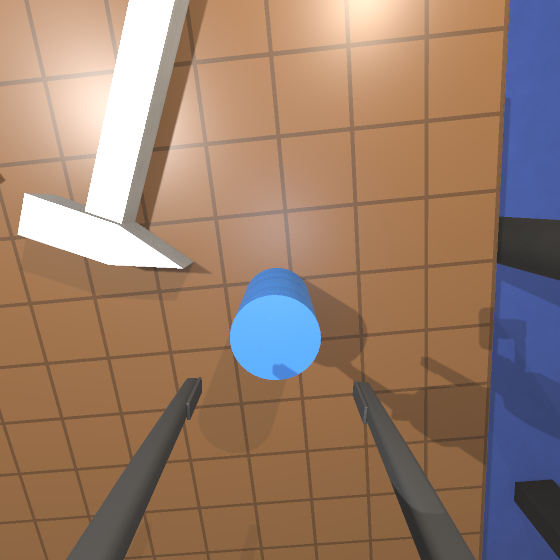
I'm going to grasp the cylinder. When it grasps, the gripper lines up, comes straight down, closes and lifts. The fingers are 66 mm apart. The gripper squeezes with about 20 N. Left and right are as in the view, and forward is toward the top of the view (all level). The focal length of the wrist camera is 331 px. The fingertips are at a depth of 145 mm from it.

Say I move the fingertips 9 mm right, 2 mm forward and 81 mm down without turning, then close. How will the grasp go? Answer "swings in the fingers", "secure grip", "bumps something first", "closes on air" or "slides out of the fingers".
bumps something first

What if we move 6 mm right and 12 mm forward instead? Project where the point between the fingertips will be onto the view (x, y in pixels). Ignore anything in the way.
(292, 360)

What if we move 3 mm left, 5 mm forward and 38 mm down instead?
(272, 340)

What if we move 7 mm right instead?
(293, 386)

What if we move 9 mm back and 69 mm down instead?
(278, 340)
